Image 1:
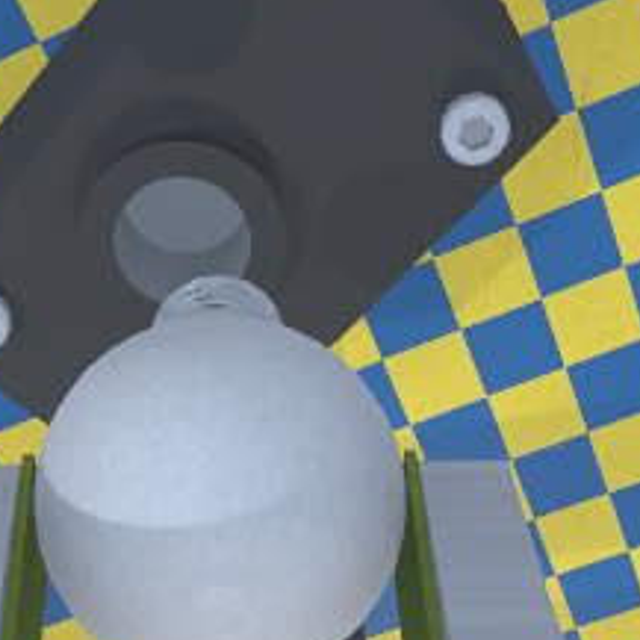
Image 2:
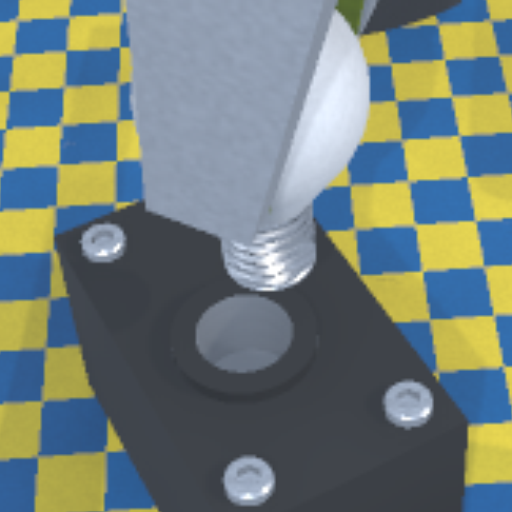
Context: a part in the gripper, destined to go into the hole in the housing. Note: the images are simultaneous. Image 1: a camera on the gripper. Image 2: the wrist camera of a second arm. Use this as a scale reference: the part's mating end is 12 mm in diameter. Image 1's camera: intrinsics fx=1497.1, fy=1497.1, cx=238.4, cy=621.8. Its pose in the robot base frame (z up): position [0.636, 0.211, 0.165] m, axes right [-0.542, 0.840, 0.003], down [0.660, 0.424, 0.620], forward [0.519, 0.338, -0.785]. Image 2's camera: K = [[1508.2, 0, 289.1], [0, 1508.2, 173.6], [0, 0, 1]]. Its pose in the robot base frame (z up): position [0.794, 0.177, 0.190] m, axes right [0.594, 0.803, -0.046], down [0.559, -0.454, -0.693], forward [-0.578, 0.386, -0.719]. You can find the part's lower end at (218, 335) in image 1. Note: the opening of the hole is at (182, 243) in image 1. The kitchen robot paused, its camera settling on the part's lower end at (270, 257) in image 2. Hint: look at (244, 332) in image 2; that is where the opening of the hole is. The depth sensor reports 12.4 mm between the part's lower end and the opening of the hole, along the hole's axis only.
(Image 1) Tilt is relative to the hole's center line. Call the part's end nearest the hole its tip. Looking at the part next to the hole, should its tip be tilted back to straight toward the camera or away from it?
Its tip should be tilted back toward the camera.
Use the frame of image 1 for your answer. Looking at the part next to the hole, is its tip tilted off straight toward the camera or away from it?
Its tip is tilted off away from the camera.
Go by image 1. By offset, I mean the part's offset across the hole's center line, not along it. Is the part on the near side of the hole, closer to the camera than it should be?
No
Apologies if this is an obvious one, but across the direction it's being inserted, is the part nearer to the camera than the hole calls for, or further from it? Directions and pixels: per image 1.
further
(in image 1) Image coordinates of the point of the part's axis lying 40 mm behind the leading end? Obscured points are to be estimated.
(221, 601)
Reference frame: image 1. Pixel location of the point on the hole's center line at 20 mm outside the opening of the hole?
(176, 345)
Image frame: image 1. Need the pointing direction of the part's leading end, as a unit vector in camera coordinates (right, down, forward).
[-0.02, -0.59, 0.80]
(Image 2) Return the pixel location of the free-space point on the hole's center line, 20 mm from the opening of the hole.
(232, 230)
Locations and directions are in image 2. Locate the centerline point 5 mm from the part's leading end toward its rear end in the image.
(266, 230)
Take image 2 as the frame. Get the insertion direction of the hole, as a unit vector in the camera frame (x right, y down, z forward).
[0.05, 0.69, 0.72]
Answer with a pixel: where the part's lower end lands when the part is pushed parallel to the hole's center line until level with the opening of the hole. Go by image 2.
(275, 319)
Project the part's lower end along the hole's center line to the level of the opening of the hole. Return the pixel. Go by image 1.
(219, 274)
